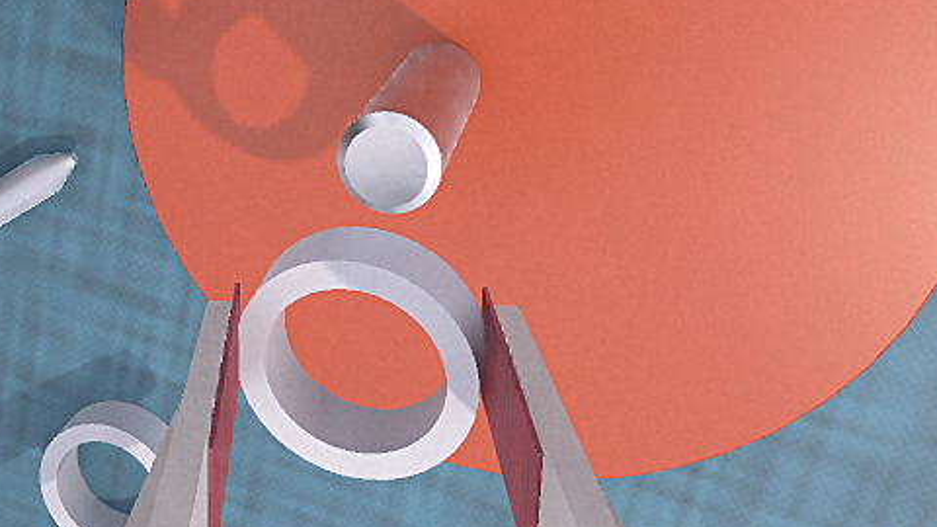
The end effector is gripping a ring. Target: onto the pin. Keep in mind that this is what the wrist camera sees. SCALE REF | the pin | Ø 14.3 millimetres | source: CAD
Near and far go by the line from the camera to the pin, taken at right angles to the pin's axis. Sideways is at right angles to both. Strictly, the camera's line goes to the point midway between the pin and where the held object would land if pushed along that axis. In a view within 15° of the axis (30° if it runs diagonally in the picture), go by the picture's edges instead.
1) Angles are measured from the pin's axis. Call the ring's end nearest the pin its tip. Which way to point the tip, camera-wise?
Away from the camera.
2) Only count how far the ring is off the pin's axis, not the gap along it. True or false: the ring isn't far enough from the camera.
False
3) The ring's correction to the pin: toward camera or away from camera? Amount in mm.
Toward camera, 19.5 mm.
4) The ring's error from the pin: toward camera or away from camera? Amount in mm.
Away from camera, 19.5 mm.
